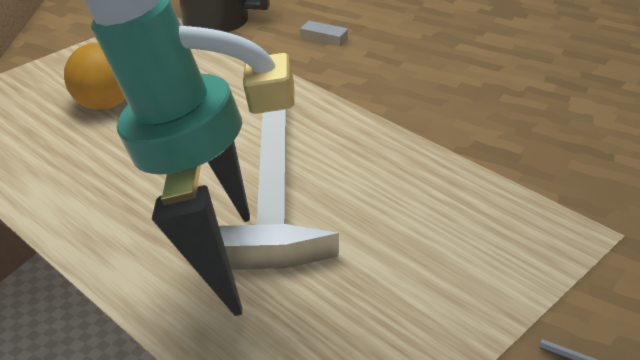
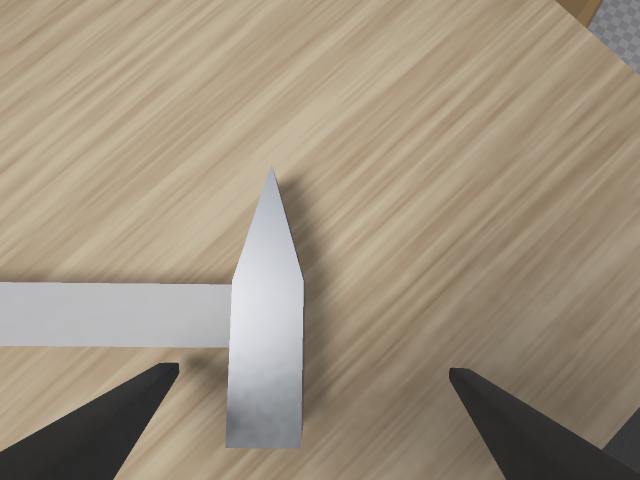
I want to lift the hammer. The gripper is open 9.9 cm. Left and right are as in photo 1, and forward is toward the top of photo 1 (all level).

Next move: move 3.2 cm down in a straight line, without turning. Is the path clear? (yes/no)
no
